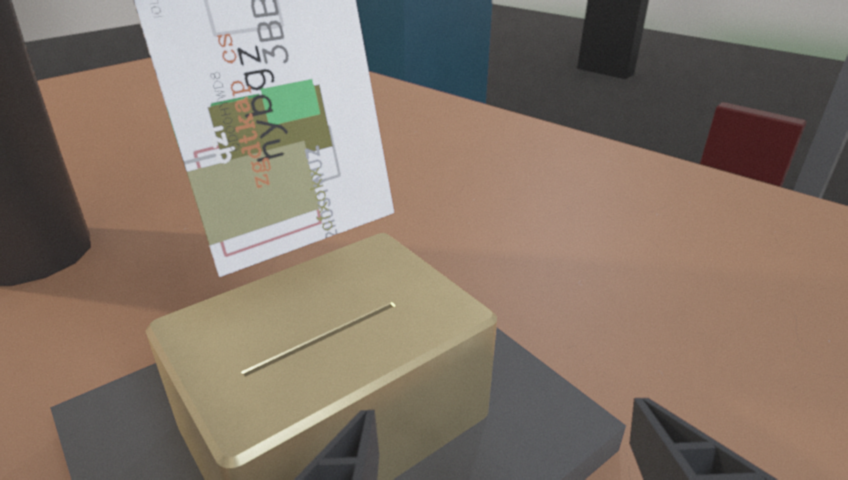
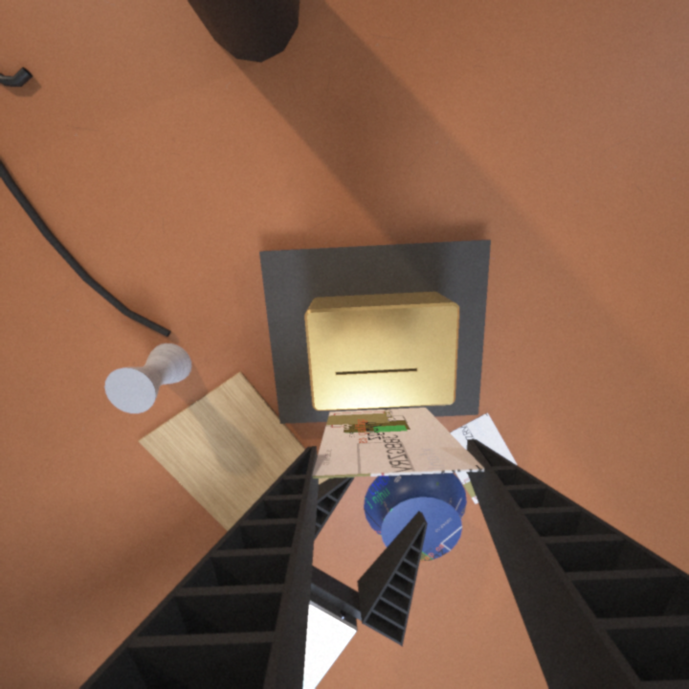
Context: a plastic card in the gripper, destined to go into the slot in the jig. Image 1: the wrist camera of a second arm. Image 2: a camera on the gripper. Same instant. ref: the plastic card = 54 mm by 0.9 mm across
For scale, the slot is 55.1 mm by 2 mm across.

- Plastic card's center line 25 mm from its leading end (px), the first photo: (293, 154)
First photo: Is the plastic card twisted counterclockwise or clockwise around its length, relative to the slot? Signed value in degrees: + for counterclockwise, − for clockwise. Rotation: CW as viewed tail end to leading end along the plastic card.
0
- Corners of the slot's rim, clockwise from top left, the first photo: (243, 371), (390, 303), (393, 306), (246, 375)
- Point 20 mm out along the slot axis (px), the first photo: (318, 288)
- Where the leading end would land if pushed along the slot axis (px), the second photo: (372, 381)
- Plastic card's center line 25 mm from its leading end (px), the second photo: (381, 422)
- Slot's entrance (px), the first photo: (324, 336)
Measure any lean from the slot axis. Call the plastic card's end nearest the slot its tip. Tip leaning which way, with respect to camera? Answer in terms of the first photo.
Toward the camera.
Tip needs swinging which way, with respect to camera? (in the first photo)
Away from the camera.
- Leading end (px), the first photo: (314, 241)
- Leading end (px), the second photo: (377, 410)
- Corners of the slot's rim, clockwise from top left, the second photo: (336, 372), (416, 368), (416, 371), (336, 375)
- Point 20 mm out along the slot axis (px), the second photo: (378, 383)
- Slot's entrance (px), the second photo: (376, 371)
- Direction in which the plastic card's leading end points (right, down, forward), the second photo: [0.01, -0.04, 1.00]
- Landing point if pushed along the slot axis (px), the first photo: (326, 351)
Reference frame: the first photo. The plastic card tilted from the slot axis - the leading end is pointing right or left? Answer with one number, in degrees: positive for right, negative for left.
6
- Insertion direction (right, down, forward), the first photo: [-0.01, 0.84, 0.54]
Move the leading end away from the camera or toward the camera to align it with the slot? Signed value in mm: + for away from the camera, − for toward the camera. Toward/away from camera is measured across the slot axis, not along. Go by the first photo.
7.3
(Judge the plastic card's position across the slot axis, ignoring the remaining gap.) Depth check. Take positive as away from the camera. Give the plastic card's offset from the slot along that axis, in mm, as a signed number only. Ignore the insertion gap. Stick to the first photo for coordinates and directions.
-7.3
